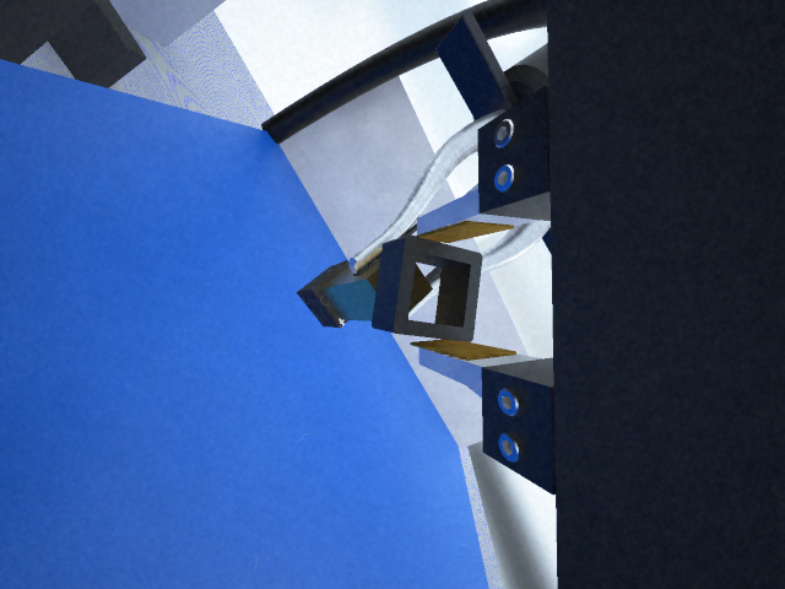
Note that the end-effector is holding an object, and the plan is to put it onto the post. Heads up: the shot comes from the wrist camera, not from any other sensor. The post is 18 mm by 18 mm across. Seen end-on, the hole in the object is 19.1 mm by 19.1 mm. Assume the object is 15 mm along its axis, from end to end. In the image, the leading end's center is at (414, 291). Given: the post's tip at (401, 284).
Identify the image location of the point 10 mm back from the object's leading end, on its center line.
(431, 290)
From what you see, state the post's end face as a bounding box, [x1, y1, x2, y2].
[366, 246, 433, 322]
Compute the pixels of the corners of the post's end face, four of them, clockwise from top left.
(366, 278), (404, 246), (433, 289), (398, 322)
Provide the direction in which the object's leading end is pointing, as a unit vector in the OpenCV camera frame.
[-0.43, 0.01, 0.90]
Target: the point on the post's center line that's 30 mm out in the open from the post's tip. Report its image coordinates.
(459, 275)
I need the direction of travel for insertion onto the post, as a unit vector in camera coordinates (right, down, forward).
[-0.44, 0.07, 0.90]
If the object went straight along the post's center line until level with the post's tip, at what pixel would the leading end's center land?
(409, 291)
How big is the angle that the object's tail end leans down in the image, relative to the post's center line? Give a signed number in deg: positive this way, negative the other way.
3
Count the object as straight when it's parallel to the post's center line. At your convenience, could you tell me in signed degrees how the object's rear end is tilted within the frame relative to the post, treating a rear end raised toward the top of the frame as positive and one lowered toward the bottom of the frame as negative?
-3°
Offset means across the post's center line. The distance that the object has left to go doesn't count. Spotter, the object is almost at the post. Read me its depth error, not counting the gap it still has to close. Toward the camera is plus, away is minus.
-3 mm
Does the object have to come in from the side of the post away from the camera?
Yes
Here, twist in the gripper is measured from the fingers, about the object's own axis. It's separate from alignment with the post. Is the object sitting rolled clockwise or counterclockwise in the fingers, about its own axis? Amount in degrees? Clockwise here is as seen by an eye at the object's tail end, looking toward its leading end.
10° clockwise
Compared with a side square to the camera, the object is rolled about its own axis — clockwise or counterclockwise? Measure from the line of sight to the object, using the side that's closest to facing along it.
Clockwise
